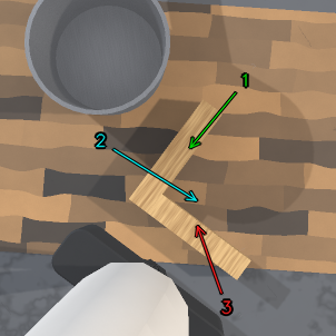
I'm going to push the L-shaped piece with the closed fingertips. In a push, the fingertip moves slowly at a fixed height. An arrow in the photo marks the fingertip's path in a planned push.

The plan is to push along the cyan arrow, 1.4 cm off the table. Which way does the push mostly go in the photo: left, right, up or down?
right

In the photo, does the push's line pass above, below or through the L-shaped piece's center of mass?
Through it

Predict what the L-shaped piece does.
It slides along with almost no turn.
